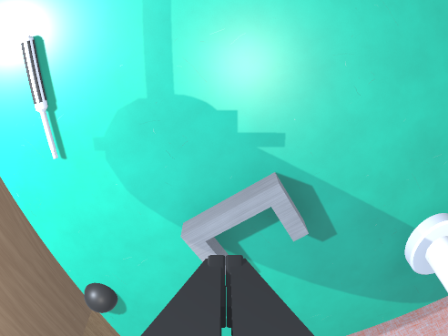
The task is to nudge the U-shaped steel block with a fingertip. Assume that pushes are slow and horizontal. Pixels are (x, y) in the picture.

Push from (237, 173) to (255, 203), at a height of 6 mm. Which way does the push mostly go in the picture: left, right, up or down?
down

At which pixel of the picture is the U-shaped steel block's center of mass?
(240, 222)

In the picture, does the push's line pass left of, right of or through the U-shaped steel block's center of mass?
Right of it

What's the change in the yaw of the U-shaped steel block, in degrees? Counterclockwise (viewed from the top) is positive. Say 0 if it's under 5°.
-23
